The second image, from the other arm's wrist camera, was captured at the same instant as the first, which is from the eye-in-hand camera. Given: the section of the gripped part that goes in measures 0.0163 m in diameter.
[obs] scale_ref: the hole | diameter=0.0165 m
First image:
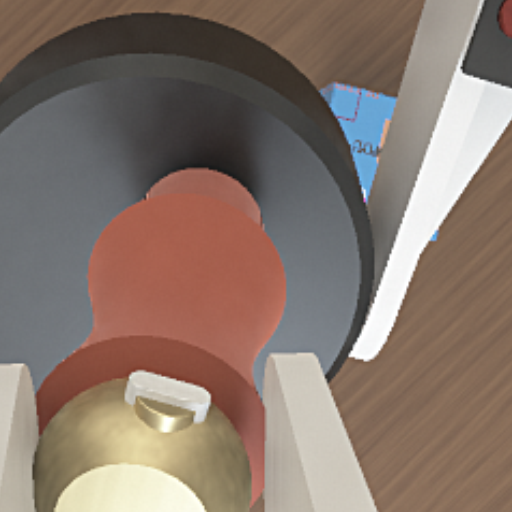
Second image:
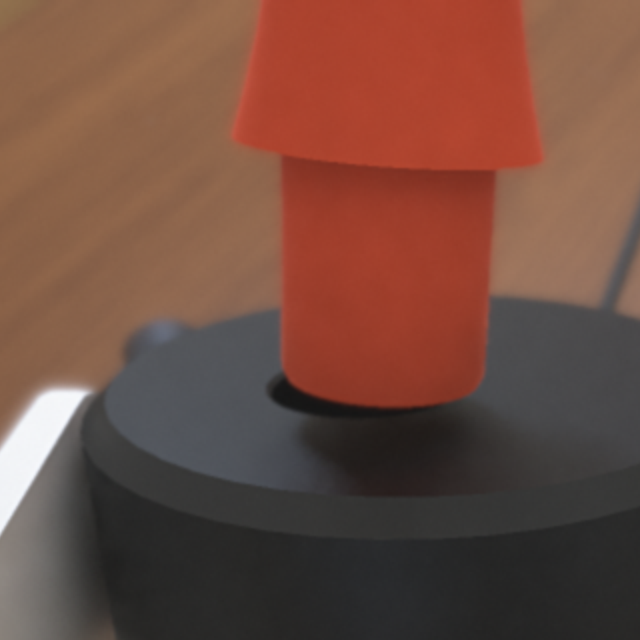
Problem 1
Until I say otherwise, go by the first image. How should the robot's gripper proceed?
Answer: Swing the gripped part's back end 4.4° to the right, pivoting on its leading end. Shift the gripped part 8 mm away from the viewer. Then push it straight in.
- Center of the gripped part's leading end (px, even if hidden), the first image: x=201, y=226
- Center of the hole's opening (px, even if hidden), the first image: x=200, y=269
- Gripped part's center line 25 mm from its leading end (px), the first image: x=180, y=314
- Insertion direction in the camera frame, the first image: [-0.04, -0.56, 0.83]
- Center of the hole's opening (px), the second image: x=366, y=383
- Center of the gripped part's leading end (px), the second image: x=384, y=375
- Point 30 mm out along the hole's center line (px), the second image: x=345, y=17
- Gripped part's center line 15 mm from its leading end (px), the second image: x=389, y=188
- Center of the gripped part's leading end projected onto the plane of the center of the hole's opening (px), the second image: x=386, y=412
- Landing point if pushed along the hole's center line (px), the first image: x=201, y=217

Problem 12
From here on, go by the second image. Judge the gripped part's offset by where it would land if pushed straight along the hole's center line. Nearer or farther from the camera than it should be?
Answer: nearer
